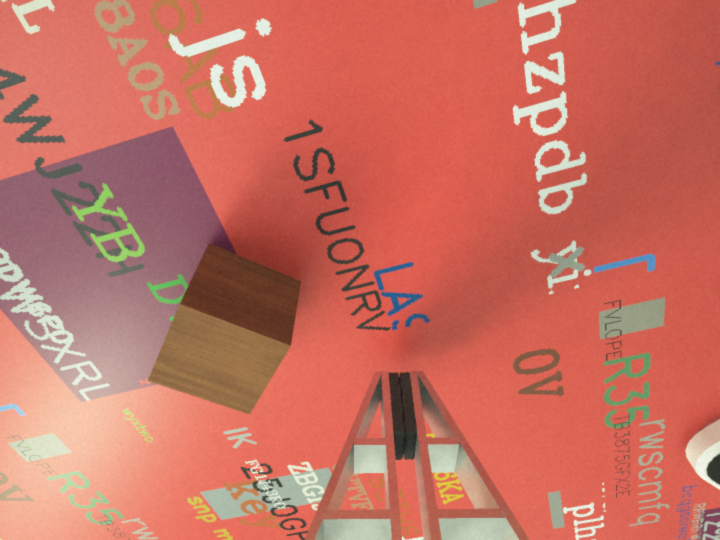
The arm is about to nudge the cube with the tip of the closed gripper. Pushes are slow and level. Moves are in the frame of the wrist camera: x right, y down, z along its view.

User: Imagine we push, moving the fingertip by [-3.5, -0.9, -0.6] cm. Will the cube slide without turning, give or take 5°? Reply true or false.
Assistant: false

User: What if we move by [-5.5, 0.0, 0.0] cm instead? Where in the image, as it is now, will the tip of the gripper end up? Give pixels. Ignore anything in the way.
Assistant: [167, 384]

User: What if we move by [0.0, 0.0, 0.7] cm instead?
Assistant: [396, 378]

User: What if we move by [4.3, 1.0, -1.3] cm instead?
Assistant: [601, 447]
